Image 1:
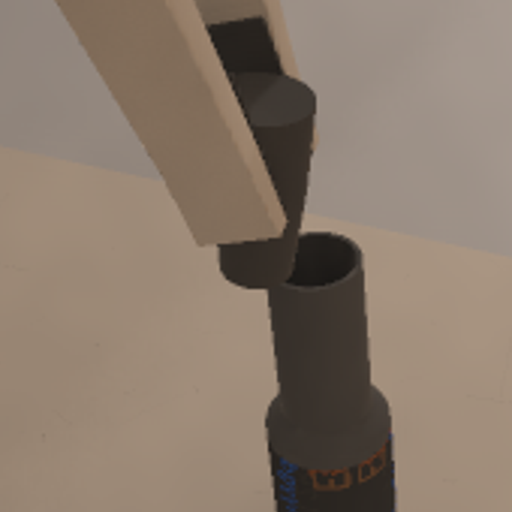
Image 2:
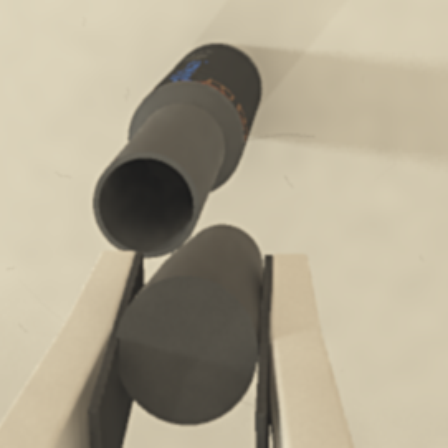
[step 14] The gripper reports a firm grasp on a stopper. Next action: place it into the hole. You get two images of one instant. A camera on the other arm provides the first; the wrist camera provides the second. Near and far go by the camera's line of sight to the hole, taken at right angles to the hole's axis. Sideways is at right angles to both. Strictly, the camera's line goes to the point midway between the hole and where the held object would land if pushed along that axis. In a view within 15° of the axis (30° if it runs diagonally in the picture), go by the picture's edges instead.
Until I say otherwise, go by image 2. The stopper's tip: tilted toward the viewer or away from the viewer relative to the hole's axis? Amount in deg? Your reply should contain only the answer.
7° away

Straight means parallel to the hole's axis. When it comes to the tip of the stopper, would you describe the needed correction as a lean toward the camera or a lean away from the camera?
Toward

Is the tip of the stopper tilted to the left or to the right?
The tip is tilted to the right.

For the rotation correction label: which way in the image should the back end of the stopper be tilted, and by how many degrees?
Right, 3°

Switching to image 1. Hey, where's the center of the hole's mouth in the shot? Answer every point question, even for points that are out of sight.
(313, 260)

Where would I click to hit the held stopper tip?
(256, 266)

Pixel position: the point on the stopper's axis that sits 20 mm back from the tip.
(259, 196)

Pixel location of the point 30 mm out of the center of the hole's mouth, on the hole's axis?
(303, 157)

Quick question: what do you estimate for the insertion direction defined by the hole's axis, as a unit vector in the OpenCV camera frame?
[0.09, 0.82, 0.57]

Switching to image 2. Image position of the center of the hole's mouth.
(145, 205)

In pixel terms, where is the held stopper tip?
(222, 265)

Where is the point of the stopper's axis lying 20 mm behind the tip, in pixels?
(209, 296)

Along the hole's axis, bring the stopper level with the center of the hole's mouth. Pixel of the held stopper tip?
(229, 244)

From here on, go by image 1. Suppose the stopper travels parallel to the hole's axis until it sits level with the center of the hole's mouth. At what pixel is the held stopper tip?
(261, 304)

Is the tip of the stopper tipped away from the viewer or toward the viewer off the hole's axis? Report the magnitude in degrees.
2° away

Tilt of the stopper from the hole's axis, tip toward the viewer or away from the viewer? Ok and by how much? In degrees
2° away
